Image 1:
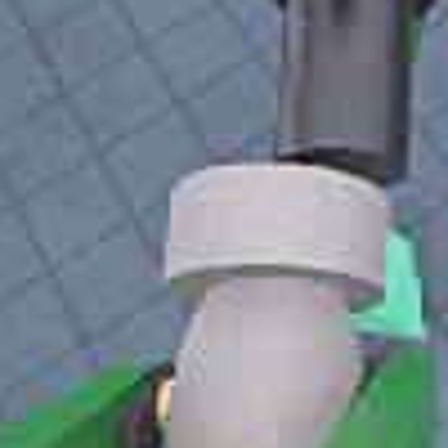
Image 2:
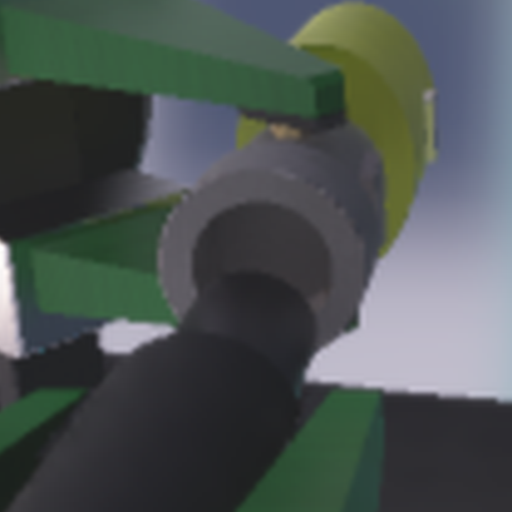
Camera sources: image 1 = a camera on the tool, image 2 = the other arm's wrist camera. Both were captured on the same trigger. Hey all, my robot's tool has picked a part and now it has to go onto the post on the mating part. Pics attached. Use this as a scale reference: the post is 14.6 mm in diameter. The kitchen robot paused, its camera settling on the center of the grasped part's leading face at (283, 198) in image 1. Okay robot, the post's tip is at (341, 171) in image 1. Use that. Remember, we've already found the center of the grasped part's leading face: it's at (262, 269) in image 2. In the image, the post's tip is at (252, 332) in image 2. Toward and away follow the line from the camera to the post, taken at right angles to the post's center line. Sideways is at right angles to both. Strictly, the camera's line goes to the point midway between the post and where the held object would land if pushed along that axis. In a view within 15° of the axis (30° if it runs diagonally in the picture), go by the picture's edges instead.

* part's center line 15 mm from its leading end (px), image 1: (273, 331)
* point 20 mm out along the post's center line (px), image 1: (330, 349)
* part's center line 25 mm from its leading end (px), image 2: (304, 199)
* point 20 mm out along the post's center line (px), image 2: (288, 268)
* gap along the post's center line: 2.6 mm
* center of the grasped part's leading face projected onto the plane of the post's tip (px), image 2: (257, 277)
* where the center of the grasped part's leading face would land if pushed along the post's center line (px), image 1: (285, 176)
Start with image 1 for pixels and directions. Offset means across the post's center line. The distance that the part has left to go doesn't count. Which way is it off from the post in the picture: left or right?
Left
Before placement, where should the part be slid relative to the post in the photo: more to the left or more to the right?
It should be slid more to the right.
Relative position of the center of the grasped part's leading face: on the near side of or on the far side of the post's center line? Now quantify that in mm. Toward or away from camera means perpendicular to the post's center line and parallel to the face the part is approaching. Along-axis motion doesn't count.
2.7 mm to the far side
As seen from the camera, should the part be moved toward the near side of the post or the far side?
near
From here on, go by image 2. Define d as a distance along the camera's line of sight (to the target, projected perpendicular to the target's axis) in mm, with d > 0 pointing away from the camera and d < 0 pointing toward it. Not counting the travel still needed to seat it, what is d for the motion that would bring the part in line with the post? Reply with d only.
6.1
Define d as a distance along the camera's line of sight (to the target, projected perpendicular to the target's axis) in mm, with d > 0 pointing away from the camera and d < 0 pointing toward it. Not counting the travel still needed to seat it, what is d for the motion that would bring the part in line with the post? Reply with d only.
6.1
